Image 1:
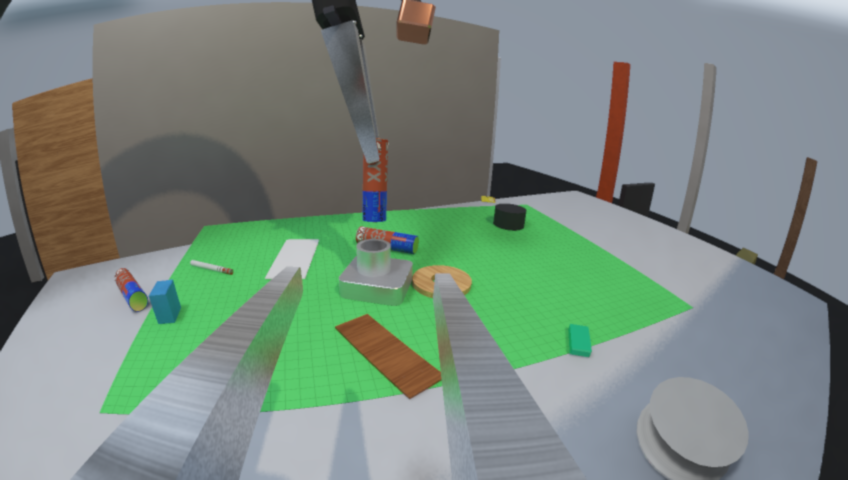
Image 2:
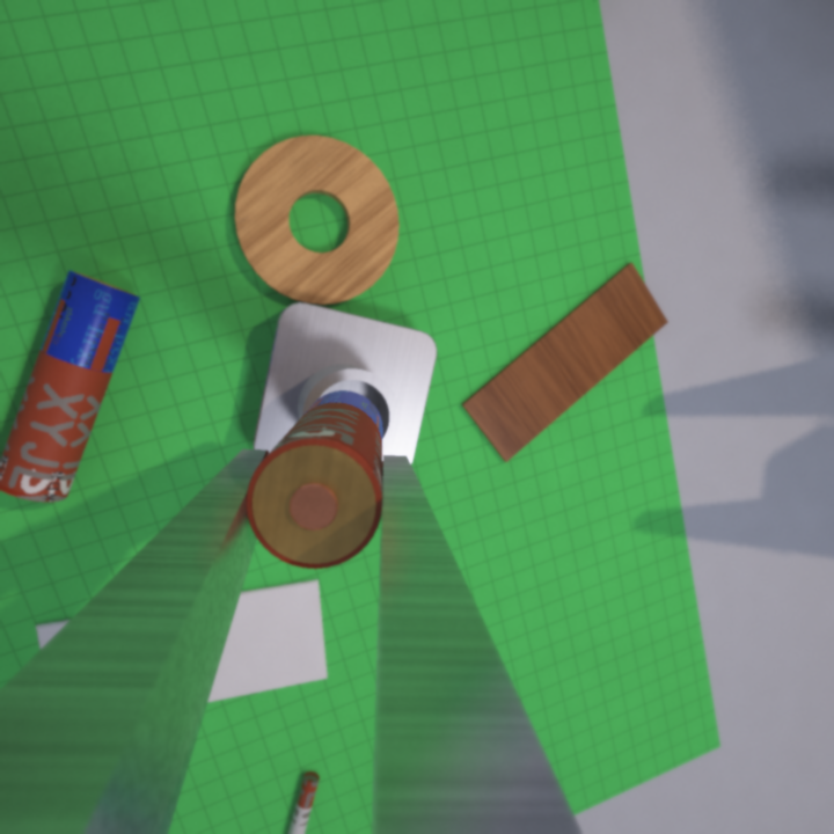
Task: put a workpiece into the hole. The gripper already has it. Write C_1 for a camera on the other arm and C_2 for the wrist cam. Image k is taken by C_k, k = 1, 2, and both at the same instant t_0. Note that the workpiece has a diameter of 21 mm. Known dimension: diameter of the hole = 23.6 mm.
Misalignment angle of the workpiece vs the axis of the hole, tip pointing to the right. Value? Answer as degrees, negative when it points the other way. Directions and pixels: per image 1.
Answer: -1

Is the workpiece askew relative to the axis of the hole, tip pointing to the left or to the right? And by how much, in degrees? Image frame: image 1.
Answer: 1° left

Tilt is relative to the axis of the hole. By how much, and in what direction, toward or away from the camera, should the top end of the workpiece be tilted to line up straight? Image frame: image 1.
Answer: 11° toward the camera

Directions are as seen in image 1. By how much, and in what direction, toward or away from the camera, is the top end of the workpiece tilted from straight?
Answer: 11° away from the camera

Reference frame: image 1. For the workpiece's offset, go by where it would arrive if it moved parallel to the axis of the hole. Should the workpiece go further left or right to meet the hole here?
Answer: left

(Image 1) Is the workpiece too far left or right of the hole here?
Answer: right

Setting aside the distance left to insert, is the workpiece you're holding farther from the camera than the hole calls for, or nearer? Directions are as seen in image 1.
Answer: Farther

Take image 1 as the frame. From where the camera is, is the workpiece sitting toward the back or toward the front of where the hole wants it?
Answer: back
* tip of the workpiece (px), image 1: [374, 220]
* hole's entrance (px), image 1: [373, 245]
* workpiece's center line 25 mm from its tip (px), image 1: [374, 191]
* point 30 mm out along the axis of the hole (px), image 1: [373, 213]
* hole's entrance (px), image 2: [352, 418]
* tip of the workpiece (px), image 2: [343, 428]
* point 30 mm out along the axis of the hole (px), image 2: [369, 435]
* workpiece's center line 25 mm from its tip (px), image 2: [336, 447]
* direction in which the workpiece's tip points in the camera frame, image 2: [-0.06, -0.15, 0.99]
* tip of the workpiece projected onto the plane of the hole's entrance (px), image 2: [334, 417]
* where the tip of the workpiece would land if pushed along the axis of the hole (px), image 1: [374, 243]

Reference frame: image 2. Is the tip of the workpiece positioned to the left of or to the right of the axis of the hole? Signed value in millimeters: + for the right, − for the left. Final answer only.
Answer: -5
